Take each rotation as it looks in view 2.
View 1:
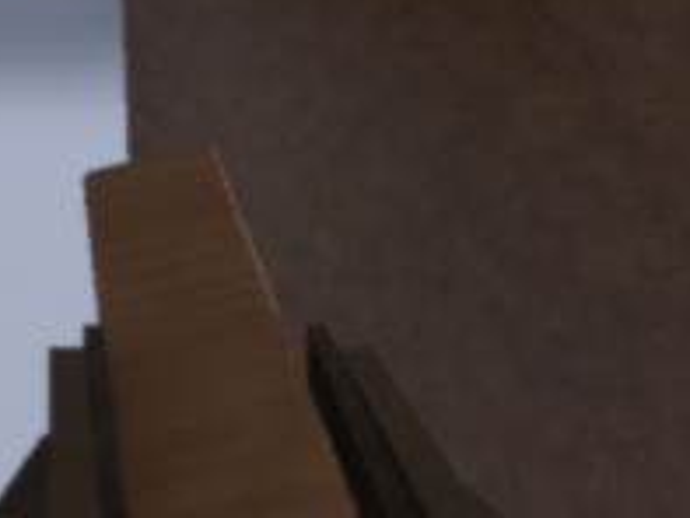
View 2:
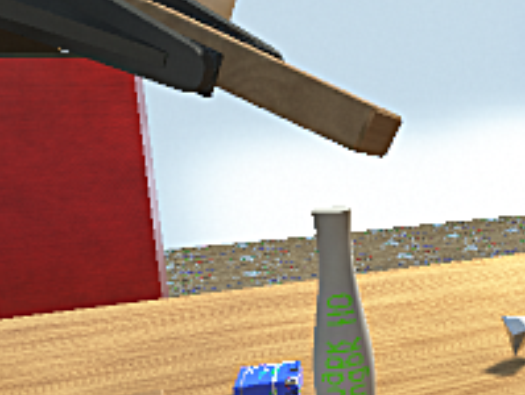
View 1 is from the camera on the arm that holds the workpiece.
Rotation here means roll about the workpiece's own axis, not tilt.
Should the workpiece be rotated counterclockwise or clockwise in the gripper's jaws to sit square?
counterclockwise

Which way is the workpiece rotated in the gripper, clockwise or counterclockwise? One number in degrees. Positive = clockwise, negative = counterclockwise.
14
